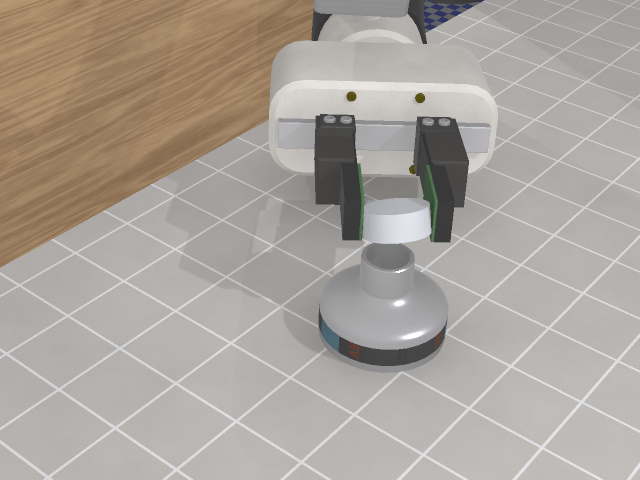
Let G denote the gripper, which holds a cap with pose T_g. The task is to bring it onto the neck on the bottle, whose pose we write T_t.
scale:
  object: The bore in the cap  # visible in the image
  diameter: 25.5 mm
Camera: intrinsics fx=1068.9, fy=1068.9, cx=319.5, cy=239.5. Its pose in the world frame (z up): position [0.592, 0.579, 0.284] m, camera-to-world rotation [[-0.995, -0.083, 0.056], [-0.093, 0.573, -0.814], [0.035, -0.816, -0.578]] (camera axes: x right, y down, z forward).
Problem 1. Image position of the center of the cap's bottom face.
(397, 234)

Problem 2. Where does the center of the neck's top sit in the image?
(388, 255)

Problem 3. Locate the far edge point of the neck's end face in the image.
(389, 241)

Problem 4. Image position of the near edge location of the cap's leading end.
(394, 244)

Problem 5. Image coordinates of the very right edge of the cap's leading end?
(431, 232)

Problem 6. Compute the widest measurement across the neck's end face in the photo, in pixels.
52

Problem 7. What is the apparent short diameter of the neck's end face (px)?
30

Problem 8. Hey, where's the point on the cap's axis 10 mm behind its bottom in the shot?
(395, 212)

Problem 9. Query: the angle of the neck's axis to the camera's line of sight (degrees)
54

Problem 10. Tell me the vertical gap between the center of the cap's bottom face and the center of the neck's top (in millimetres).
11

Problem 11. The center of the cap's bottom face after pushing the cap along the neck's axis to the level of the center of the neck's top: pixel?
(395, 255)

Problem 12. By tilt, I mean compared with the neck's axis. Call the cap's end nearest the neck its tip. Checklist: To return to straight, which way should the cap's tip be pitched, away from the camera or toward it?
The tip should be pitched 19° away from the camera.

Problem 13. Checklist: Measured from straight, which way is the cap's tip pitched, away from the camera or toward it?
The tip is pitched 19° toward the camera.

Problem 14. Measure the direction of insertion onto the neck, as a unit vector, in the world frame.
[0.00, 0.00, -1.00]

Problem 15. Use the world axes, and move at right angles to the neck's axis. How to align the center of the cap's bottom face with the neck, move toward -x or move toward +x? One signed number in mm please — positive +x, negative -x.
3

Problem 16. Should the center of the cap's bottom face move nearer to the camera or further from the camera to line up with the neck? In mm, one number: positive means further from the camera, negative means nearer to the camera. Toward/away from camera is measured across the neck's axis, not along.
-1

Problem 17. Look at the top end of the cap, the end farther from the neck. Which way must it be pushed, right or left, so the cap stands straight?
Right

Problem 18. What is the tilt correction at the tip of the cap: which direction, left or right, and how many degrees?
Left, 9°

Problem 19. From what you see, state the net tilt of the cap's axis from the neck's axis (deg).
21
